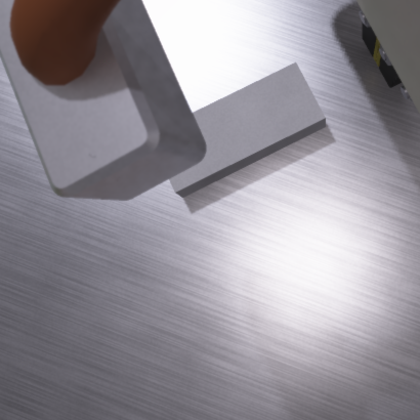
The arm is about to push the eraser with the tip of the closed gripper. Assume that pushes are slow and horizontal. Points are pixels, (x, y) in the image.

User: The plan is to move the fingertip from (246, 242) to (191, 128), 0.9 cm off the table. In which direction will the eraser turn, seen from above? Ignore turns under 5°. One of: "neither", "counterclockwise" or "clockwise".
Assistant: clockwise
